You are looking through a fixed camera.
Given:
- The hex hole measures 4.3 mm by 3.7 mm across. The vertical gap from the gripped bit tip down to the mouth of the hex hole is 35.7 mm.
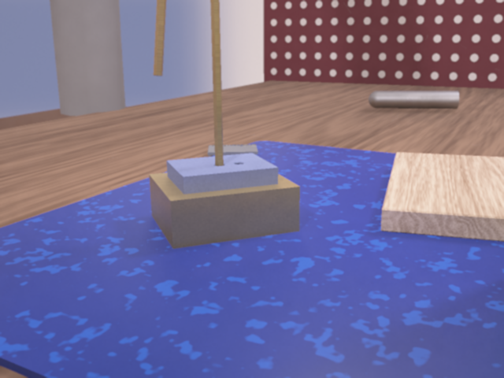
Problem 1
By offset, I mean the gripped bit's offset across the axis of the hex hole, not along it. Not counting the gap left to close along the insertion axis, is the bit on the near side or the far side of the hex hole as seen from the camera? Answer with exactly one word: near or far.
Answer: near

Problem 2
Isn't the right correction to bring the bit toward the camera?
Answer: No

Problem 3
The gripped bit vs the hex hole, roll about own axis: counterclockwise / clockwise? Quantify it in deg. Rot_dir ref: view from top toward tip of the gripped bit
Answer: Hard to tell from this view: probably between 20° clockwise and 29° counterclockwise. A closer look or another angle would help.

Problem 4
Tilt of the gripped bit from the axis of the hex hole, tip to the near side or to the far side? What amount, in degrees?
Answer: near side, 2°
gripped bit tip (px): [157, 75]
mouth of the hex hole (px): [238, 163]
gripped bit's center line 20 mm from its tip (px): [160, 20]
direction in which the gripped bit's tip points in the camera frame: [-0.09, 0.97, 0.23]
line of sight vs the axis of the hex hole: 77°
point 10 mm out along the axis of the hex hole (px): [238, 138]
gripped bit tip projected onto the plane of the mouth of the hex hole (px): [162, 168]
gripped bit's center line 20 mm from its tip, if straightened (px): [154, 19]
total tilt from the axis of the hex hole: 6°
